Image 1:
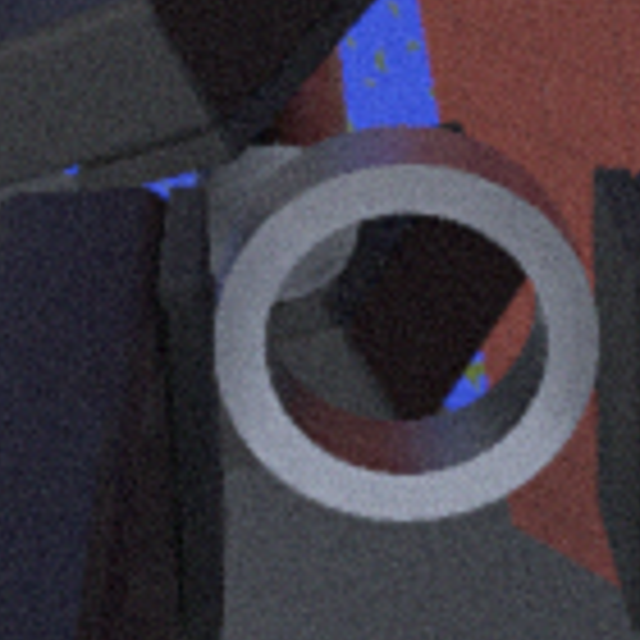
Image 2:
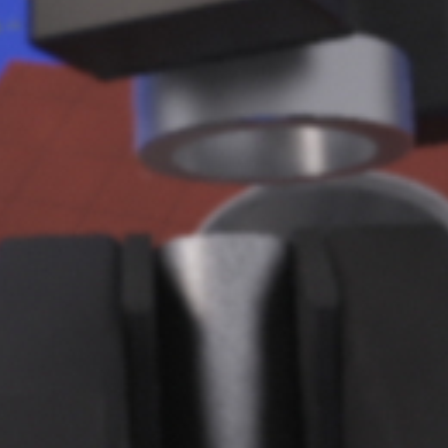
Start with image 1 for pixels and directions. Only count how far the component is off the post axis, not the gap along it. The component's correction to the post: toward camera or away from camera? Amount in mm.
Toward camera, 2 mm.
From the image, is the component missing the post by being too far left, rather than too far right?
No
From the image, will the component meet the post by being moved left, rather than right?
Yes
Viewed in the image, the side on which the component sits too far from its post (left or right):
Right
